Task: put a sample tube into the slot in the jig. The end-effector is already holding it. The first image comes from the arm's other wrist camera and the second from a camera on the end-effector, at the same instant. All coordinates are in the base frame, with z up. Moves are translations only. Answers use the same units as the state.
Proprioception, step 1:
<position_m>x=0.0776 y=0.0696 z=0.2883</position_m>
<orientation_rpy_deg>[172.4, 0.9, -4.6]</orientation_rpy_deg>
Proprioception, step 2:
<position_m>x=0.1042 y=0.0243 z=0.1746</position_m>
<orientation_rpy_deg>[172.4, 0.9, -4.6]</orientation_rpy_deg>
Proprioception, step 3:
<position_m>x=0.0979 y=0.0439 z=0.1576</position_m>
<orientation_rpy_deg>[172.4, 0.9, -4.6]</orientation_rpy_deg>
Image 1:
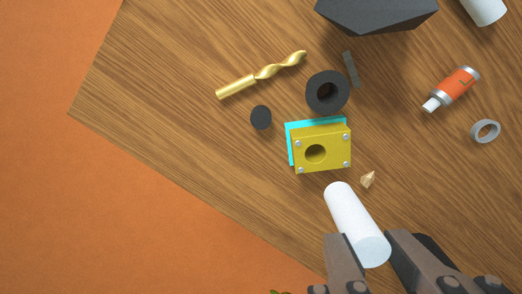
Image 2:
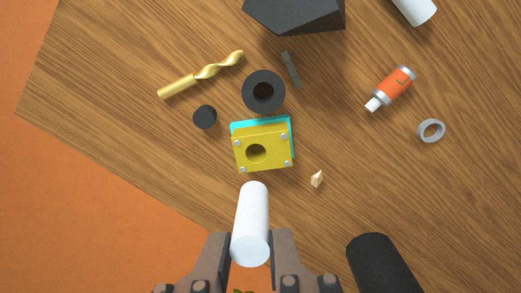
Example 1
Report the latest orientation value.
[172.4, 0.9, -4.6]

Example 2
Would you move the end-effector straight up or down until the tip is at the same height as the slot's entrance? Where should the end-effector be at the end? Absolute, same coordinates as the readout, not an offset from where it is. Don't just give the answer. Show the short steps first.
Now at x=0.0979 y=0.0439 z=0.1576
Move by x=0.0000 y=0.0000 z=-0.0717
x: 0.0979 + 0.0000 = 0.0979
y: 0.0439 + 0.0000 = 0.0439
z: 0.1576 - 0.0717 = 0.0859
Answer: x=0.0979 y=0.0439 z=0.0859

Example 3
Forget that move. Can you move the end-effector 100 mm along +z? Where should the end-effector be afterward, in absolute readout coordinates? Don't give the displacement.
x=0.0979 y=0.0439 z=0.2576
